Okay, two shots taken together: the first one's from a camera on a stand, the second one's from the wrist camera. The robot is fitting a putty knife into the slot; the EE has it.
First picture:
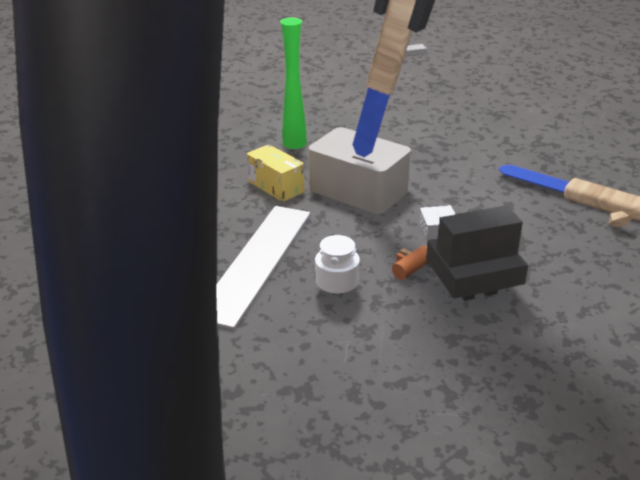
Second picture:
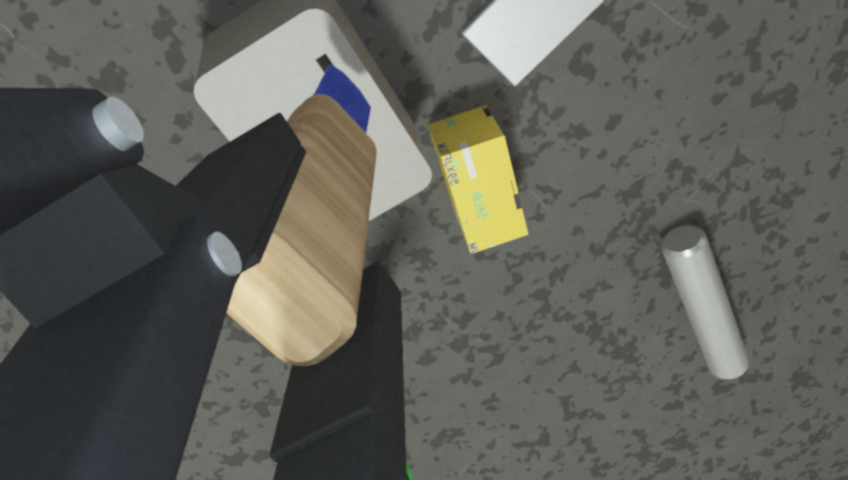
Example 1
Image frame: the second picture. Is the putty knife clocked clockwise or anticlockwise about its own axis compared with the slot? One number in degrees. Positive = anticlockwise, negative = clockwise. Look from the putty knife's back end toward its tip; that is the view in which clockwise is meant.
11
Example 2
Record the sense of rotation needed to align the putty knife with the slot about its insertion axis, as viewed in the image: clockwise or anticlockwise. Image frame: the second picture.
clockwise
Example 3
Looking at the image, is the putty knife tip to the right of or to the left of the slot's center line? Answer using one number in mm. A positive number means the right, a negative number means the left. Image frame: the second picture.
4
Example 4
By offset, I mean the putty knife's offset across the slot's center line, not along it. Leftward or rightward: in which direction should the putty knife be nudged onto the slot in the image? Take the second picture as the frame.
Leftward
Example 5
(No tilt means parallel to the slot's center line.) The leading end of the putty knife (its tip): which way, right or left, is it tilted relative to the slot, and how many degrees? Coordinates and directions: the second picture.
Right, 7°
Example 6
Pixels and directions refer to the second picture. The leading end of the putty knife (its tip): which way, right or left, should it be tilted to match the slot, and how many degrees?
Left, 7°
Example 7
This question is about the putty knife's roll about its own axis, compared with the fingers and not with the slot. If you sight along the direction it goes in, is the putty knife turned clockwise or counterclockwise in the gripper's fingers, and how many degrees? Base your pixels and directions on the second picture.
Counterclockwise, 11 degrees
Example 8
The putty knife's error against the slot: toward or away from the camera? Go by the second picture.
Toward
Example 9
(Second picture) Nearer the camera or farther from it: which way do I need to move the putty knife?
Farther from it.
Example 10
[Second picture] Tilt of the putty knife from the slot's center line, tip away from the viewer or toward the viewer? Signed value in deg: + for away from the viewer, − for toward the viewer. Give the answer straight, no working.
12
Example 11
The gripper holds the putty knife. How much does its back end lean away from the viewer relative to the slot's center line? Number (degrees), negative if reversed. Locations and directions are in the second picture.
-12
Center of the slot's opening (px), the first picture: x=362, y=159
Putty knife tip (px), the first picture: x=360, y=155
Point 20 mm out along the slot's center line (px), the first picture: x=363, y=139
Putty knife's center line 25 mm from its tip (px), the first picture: x=367, y=131
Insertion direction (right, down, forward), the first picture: [0.00, 0.83, 0.56]
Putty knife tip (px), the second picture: x=351, y=82
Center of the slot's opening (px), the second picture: x=338, y=82
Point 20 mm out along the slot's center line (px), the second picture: x=343, y=106
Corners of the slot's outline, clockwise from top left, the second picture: x=315, y=59, x=325, y=53, x=359, y=104, x=350, y=110
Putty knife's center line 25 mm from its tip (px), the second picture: x=345, y=98
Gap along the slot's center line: 6 mm
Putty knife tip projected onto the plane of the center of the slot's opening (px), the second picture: x=349, y=75
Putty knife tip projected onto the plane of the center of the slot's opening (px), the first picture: x=360, y=161
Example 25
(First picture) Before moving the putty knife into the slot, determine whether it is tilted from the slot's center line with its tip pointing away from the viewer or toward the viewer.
Away
